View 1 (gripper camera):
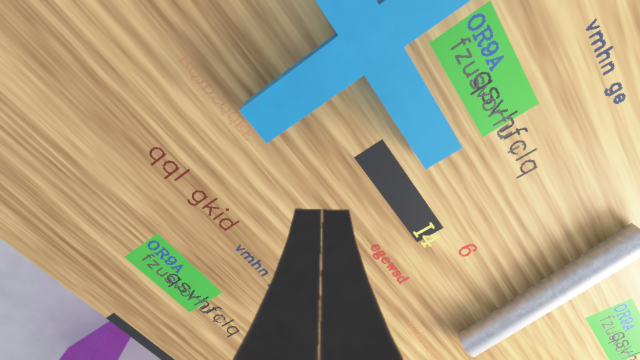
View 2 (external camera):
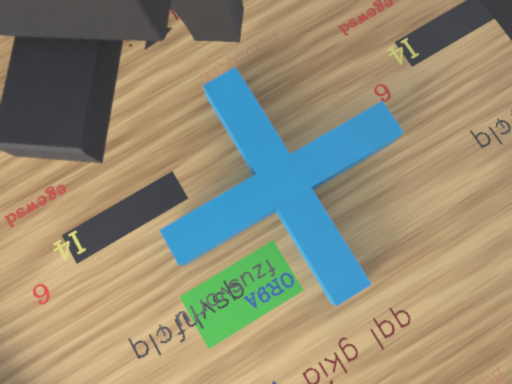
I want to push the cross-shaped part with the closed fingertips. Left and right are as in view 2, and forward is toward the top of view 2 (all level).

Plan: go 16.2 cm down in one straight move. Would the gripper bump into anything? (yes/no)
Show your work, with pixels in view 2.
Path of the gripper's tip: (220, 26) to (242, 153)
Height above the table: 14.8 cm to -1.4 cm
After 12.8 cm, a finger hits the cross-shaped part at (230, 130).
Answer: yes
